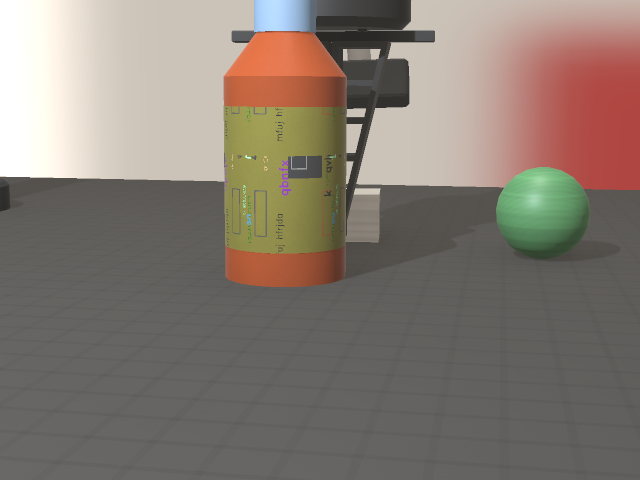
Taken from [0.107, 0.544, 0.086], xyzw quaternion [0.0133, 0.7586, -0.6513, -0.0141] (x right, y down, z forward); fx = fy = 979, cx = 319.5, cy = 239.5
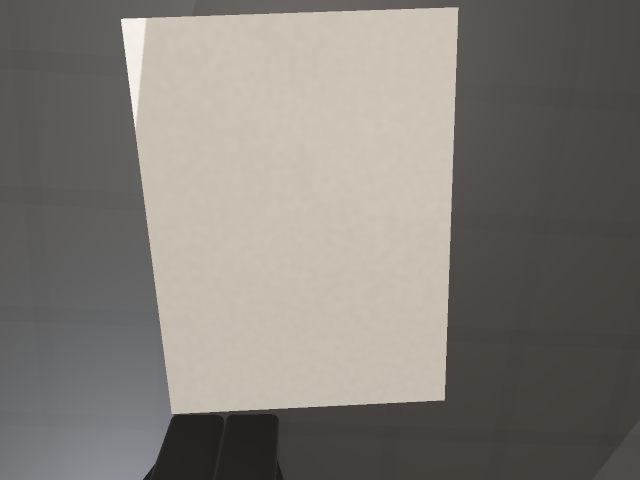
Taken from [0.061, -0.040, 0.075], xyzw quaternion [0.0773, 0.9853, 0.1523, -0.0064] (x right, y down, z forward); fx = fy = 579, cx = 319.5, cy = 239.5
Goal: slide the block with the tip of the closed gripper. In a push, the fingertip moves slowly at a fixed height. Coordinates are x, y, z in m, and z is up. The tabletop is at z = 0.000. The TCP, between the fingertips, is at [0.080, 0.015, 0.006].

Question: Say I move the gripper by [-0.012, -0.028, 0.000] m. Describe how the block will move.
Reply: It slides along with almost no turn.
